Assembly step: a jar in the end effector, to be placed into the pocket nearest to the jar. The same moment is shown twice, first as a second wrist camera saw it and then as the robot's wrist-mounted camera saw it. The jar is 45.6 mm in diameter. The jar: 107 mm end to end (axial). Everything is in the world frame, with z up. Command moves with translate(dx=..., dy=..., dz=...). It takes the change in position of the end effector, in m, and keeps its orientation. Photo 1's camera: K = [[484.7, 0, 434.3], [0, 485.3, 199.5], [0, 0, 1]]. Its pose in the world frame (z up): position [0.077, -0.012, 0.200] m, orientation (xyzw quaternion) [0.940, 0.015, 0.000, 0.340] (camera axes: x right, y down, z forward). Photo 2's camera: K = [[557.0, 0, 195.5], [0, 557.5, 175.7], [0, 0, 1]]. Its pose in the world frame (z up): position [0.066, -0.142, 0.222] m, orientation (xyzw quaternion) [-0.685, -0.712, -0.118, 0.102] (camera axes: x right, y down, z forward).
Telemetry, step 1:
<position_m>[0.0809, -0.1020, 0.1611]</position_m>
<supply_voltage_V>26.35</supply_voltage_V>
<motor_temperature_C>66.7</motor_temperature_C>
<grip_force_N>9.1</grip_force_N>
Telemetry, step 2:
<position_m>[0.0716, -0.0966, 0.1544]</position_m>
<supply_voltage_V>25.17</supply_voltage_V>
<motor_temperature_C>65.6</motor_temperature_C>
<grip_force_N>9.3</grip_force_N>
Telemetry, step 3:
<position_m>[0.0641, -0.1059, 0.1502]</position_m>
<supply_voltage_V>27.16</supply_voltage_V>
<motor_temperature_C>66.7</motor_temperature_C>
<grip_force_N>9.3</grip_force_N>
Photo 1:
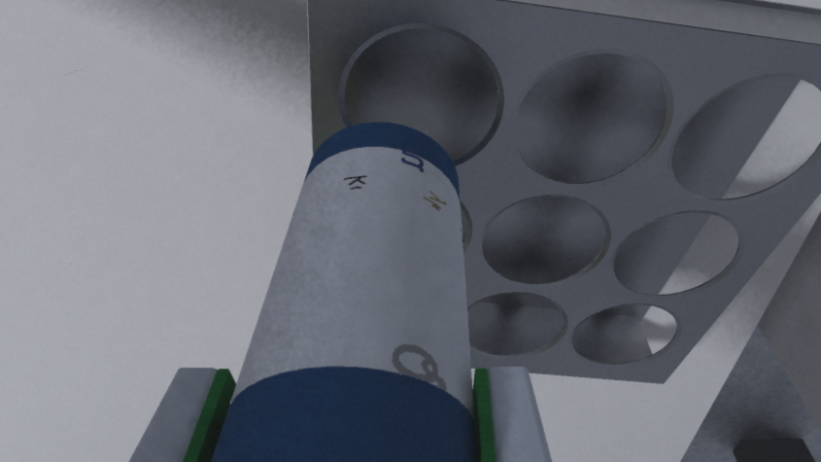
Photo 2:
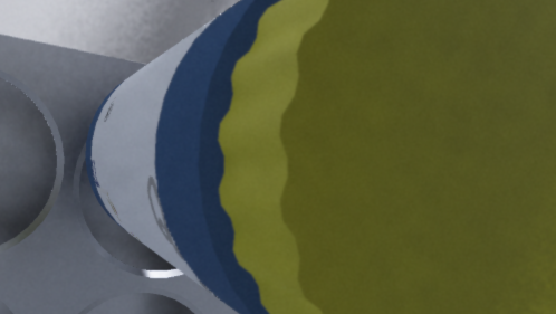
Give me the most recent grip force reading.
9.3 N

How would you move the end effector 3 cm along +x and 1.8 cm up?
translate(dx=0.0300, dy=0.0000, dz=0.0180)
